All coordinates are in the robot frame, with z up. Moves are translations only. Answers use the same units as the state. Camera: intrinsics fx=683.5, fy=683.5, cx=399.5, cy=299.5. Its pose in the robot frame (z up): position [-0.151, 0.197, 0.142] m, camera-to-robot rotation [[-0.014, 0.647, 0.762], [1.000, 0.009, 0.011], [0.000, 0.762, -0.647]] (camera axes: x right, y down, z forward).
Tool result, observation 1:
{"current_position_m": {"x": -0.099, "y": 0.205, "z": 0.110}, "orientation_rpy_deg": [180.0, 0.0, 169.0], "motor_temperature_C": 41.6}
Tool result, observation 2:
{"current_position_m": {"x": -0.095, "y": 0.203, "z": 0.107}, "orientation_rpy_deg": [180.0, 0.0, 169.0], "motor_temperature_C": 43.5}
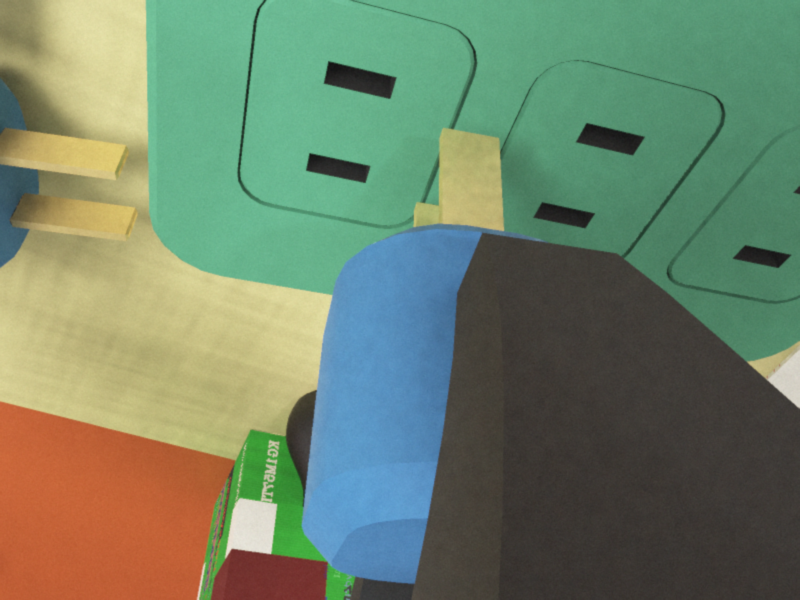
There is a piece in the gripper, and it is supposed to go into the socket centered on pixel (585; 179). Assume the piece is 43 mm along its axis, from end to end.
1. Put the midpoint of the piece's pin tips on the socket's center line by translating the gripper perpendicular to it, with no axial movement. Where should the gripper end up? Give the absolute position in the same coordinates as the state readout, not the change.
{"x": -0.091, "y": 0.220, "z": 0.107}

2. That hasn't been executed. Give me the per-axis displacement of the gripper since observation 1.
{"x": 0.004, "y": -0.002, "z": -0.003}

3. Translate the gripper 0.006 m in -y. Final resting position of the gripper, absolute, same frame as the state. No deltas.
{"x": -0.095, "y": 0.197, "z": 0.107}
